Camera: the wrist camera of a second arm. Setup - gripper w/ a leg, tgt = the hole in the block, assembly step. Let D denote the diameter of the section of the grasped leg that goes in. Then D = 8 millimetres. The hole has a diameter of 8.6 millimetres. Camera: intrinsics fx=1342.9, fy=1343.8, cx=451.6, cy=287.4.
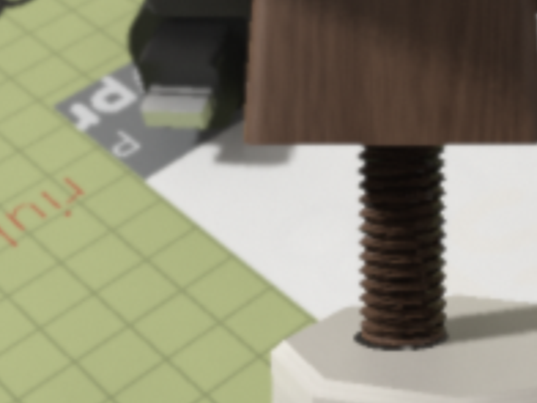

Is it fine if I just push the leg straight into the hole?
Yes. It's lined up and straight, so guide it straight in.
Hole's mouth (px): (401, 336)
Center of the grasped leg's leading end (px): (403, 334)
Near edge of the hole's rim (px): (401, 351)
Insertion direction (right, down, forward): [0.00, 0.97, 0.25]
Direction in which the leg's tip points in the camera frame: [0.00, 0.97, 0.25]
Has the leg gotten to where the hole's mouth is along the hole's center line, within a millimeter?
Yes
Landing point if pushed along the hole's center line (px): (403, 336)
